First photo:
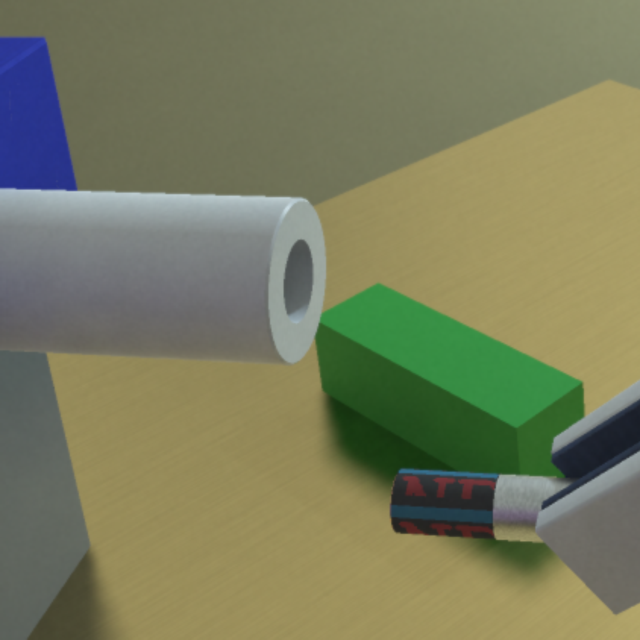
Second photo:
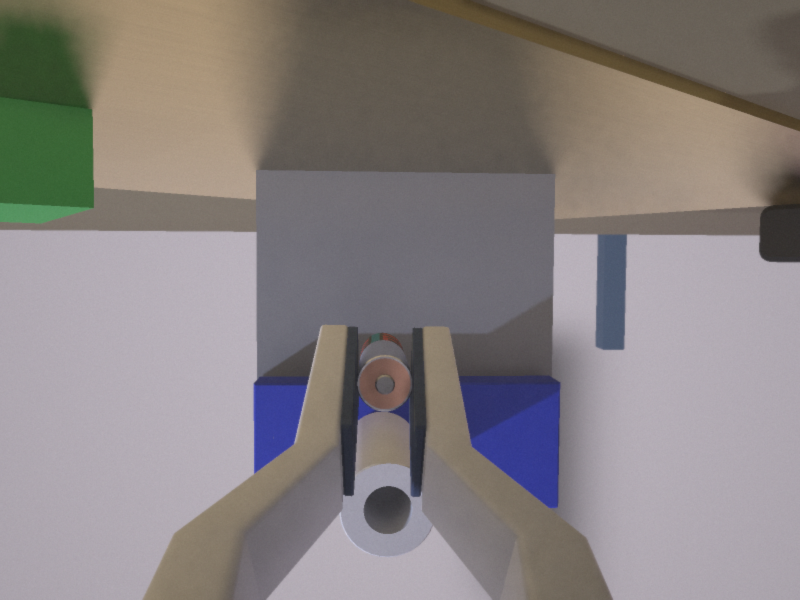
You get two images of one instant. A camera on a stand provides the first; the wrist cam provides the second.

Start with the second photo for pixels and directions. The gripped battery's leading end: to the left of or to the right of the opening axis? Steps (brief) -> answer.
Leading end at [382, 353], opening at [388, 510]
Gap along the axis ≈ 11.2 mm
Pushed straight in, it lands at [381, 348]
Its miss has a component of 6.9 px to the left
Scale that way ≈ 3.74 px/mm
Offset = 6.9 / 3.74 = 1.8 mm
Answer: left

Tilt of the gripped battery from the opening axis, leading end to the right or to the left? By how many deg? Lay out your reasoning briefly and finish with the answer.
Leading end at [382, 353]
30 mm back along its center line: [383, 372]
If it were straight, that would be at [386, 372]
The difference has a component of 2.3 px to the left
At about 4.88 px/mm, that's 2.3 / 4.88 = 0.5 mm
Its back end leans asin(0.5 / 30) = 1° that way, so its leading end points to the right
Answer: right, 1 degree

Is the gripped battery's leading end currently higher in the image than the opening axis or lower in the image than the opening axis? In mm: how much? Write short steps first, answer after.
Leading end at [382, 353], opening at [388, 510]
Gap along the axis ≈ 11.2 mm
Pushed straight in, it lands at [381, 348]
Its miss has a component of 162.1 px toward the top of the picture
Scale that way ≈ 3.7 px/mm
Offset = 162.1 / 3.7 = 43.8 mm
Answer: higher, 43.8 mm
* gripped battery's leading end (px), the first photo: [397, 500]
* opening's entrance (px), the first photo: [298, 281]
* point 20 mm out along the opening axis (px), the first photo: [421, 286]
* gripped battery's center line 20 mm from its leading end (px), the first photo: [513, 507]
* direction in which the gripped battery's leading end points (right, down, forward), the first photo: [-0.99, -0.01, 0.15]
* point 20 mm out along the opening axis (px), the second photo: [391, 540]
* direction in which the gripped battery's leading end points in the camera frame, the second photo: [-0.04, -0.05, 1.00]
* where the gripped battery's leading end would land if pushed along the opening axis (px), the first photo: [334, 496]
